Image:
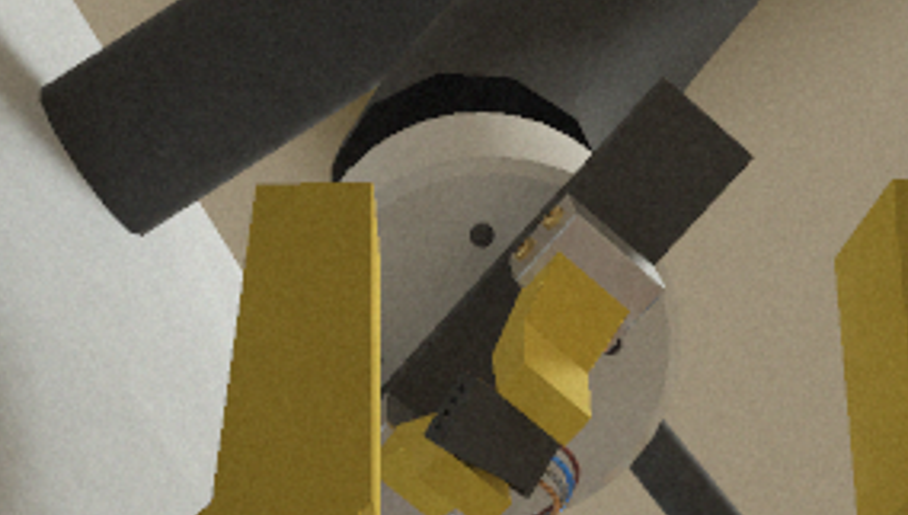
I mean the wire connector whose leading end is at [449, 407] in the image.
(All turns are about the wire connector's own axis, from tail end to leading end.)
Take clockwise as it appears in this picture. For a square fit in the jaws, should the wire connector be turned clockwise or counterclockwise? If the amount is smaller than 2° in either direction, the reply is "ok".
clockwise
